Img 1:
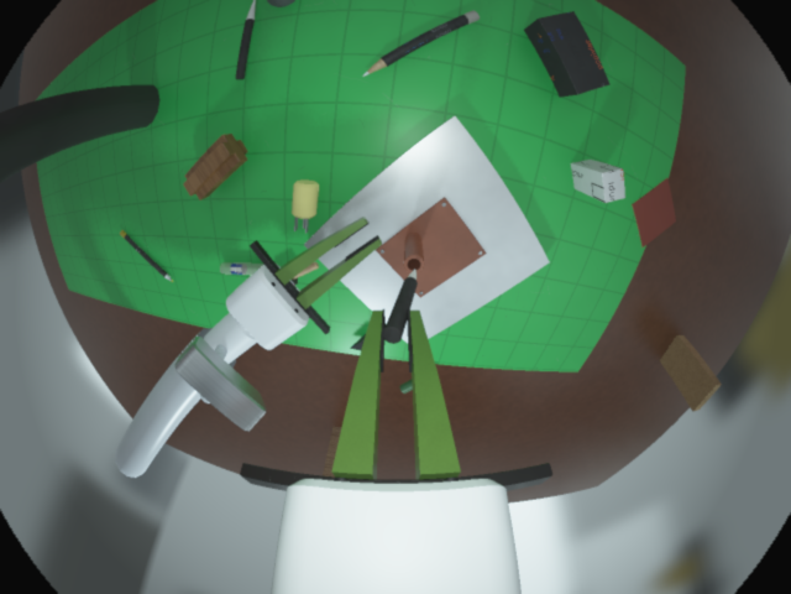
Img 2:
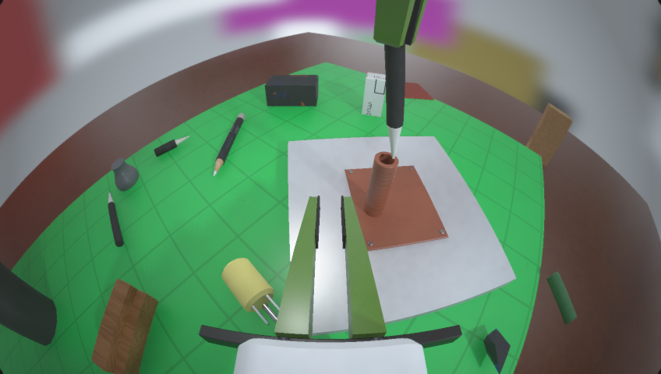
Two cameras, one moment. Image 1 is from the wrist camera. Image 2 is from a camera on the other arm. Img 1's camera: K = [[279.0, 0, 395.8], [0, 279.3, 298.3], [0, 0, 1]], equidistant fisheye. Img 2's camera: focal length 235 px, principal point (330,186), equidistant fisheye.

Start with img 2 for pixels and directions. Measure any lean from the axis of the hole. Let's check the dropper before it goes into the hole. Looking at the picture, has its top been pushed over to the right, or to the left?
Left
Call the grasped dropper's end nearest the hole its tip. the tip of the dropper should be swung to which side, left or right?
left
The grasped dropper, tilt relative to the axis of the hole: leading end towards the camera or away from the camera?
Away
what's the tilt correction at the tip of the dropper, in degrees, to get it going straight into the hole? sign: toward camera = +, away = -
+6°
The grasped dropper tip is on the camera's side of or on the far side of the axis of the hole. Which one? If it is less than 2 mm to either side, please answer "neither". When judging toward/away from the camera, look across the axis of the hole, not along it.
neither
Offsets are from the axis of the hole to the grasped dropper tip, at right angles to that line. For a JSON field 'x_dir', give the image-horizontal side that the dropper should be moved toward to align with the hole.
left
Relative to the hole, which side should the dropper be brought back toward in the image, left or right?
Left
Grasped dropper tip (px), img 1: (415,270)
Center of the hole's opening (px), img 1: (414,264)
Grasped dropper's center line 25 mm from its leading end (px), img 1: (411,281)
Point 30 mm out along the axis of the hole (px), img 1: (414,282)
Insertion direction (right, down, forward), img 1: [0.05, -0.55, 0.84]
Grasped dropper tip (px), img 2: (393,158)
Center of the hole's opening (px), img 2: (386,159)
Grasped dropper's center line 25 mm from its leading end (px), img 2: (394,128)
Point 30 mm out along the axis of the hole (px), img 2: (395,122)
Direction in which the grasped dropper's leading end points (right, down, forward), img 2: [0.15, 0.64, 0.75]
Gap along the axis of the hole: 2.4 mm
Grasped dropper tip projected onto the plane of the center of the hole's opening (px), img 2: (392,160)
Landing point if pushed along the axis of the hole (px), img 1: (414,269)
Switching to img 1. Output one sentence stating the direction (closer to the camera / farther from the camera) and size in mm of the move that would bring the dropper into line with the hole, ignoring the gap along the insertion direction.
Move it 4.2 mm closer to the camera.
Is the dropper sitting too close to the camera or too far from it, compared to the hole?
Too far
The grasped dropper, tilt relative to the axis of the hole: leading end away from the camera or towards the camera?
Away
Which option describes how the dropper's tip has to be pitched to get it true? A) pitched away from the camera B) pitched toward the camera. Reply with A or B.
B
